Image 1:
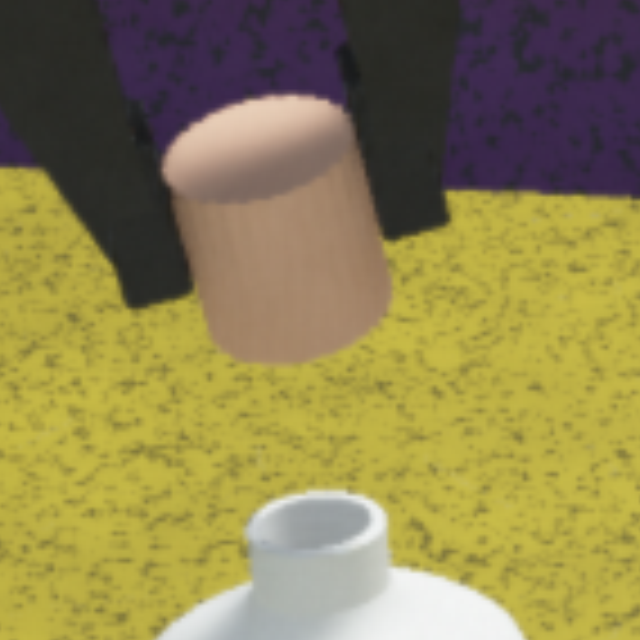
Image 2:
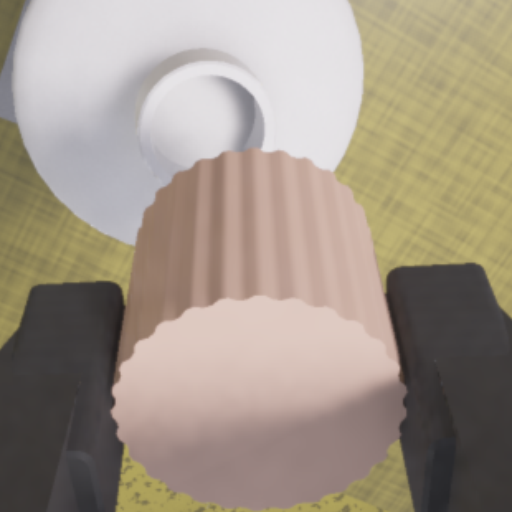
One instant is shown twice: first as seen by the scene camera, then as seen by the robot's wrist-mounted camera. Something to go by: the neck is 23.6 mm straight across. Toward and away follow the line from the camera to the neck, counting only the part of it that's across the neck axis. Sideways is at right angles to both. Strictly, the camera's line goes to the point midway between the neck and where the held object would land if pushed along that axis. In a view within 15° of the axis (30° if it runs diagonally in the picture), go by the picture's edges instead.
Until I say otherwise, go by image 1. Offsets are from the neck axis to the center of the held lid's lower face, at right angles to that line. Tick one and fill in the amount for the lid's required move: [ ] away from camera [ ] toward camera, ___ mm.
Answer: Away from camera, 5 mm
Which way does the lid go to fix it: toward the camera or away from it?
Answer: Away from the camera, 5 mm.
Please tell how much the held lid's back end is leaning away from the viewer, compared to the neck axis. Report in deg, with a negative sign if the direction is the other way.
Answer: -10
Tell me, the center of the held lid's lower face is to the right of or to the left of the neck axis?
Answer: Right
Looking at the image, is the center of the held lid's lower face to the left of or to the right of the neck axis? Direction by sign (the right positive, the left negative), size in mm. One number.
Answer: 1
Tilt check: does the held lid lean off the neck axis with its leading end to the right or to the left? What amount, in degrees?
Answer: Right, 8°
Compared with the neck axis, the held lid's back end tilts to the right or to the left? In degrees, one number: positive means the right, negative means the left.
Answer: -8
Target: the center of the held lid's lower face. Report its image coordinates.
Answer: x=300, y=309
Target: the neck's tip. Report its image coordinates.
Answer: x=315, y=522
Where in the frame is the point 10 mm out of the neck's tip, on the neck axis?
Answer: x=309, y=468
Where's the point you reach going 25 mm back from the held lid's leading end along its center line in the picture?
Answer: x=265, y=175
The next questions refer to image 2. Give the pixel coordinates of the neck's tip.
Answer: x=208, y=133
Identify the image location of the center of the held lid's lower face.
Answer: x=252, y=253
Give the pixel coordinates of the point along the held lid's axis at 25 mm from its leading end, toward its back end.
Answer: x=257, y=383
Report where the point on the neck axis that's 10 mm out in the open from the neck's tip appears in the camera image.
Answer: x=215, y=150
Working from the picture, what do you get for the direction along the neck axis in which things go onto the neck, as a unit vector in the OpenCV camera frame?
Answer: [-0.10, -0.44, 0.89]
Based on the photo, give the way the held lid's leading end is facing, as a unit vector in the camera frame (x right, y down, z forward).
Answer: [0.03, -0.60, 0.80]
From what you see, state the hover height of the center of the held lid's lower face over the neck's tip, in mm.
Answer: 40 mm
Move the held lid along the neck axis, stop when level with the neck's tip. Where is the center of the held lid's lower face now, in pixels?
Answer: x=215, y=159
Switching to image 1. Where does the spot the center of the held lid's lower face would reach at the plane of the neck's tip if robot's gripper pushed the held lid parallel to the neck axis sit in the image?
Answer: x=324, y=534
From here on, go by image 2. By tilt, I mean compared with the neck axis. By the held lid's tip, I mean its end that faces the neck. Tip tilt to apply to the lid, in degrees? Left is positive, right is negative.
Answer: +11°
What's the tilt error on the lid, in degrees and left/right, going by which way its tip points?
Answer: 11° right
